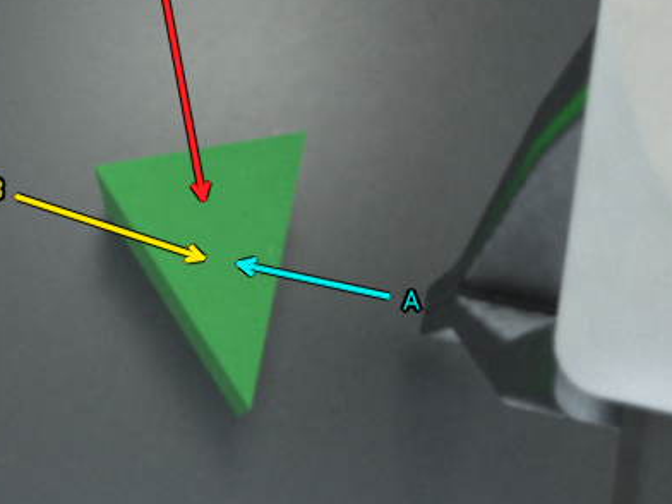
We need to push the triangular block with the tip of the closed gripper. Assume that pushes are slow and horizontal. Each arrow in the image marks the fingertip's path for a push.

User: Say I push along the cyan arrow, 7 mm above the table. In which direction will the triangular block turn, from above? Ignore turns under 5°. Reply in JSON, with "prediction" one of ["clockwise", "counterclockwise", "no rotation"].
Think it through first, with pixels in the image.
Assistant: The push goes from (388, 296) to (239, 264).
In the image, it goes mostly left.
The center of mass is at (213, 250). Projected to the push's height, it's at (211, 258).
The push's line passes through the center of mass.
Pushing left, through the center of mass, slides it with almost no turn.
Answer: {"prediction": "no rotation"}
